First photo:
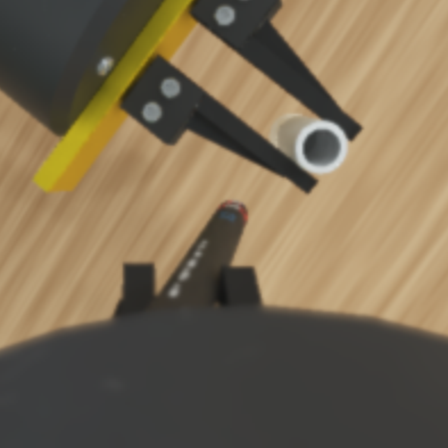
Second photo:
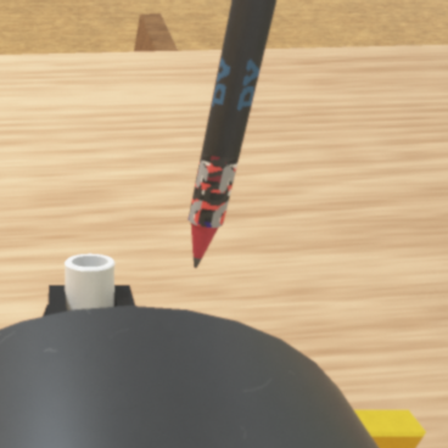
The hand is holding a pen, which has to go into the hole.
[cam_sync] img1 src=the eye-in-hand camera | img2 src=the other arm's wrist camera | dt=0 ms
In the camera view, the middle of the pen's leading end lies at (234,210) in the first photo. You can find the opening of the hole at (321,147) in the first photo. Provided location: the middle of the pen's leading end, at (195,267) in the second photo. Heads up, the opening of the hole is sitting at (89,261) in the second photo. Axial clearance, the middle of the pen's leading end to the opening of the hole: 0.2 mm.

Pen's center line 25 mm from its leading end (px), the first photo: (228,223)
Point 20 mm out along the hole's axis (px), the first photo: (336,154)
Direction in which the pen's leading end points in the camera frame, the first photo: [0.18, -0.22, 0.96]
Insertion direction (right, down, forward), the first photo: [0.04, -0.24, 0.97]
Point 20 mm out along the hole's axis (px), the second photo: (90,183)
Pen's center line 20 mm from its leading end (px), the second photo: (212,187)
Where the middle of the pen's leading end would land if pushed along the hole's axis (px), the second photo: (195,268)
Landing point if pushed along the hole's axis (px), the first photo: (234,210)

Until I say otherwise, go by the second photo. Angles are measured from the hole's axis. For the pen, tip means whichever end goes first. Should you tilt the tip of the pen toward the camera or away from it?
toward

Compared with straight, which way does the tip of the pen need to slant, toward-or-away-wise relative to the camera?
Toward the camera

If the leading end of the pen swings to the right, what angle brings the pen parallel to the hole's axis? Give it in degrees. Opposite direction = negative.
5

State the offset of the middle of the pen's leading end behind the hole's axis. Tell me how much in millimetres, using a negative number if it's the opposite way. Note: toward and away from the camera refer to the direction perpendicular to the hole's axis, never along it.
-3

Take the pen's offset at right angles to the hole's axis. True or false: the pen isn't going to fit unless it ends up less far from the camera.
False

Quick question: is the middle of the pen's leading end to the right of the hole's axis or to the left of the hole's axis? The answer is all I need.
Right

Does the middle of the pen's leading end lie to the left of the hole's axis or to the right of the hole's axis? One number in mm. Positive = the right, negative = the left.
26
